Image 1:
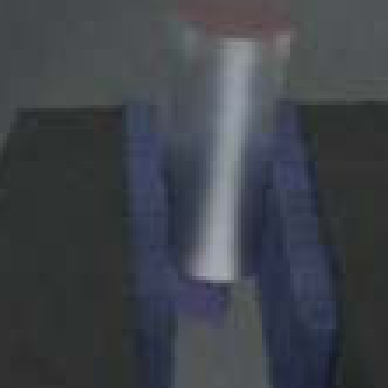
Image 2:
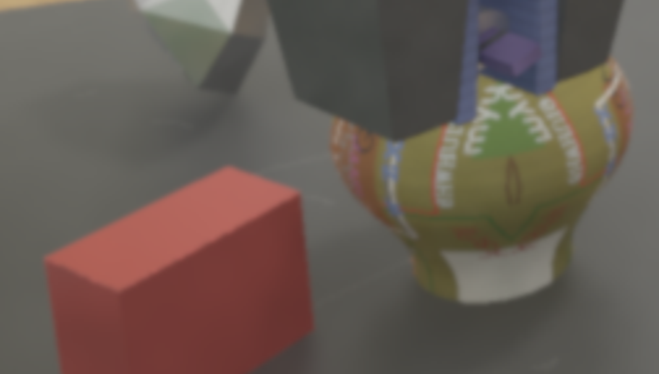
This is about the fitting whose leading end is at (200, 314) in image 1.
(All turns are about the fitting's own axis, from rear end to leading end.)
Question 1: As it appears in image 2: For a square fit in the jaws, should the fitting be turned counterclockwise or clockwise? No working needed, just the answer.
clockwise
